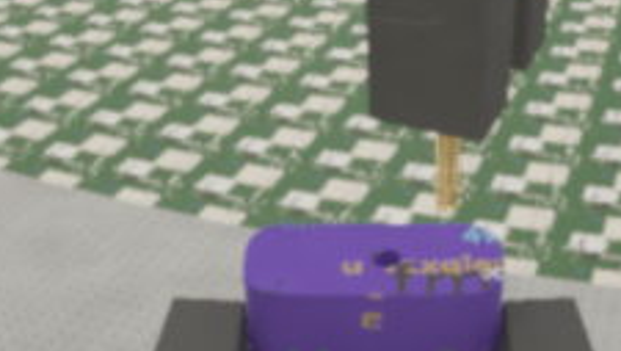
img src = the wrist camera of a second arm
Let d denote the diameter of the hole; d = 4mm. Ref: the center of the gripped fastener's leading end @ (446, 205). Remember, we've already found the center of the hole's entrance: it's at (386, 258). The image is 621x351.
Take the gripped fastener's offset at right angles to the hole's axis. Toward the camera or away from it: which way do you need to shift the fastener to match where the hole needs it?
Away
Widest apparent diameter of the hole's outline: 30 px
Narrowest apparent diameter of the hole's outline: 18 px
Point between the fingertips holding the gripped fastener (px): (463, 75)
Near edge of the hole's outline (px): (386, 267)
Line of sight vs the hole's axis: 51.9 deg
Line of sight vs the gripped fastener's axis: 54.9 deg
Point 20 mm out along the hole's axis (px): (387, 130)
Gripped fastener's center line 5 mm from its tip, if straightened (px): (448, 172)
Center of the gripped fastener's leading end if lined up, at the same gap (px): (387, 197)
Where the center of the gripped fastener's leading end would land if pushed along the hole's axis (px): (444, 267)
